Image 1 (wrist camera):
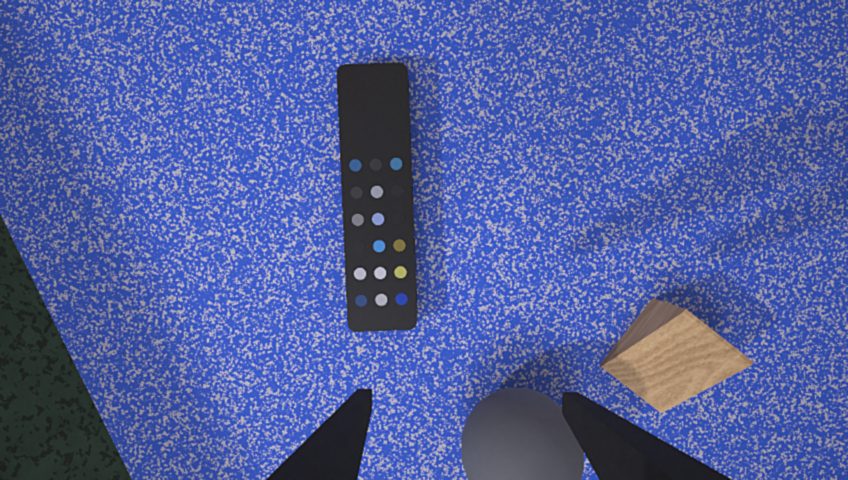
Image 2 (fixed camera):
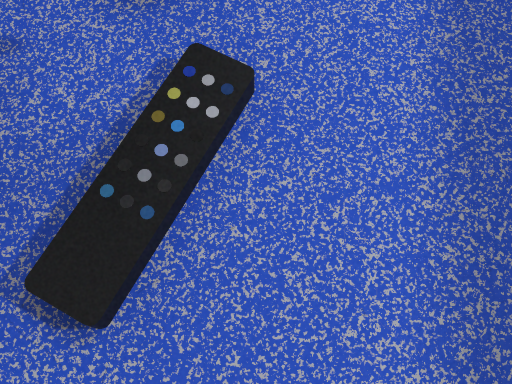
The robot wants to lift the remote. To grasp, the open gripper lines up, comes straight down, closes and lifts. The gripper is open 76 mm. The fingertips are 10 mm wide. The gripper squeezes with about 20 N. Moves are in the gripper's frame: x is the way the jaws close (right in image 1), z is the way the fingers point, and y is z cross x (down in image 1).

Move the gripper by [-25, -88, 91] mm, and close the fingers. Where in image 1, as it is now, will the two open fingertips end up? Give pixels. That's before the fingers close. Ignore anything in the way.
[351, 193] and [476, 196]

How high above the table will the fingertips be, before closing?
9 mm

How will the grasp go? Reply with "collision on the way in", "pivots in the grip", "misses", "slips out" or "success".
collision on the way in

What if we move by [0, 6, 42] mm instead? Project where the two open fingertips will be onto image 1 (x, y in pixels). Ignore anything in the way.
[382, 376] and [533, 378]

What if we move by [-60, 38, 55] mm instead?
[271, 425] and [414, 427]

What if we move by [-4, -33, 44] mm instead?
[375, 297] and [526, 300]

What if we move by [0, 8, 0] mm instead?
[372, 418] and [561, 421]

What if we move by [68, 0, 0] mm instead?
[542, 401] and [731, 404]

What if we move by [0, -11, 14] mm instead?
[376, 361] and [552, 364]
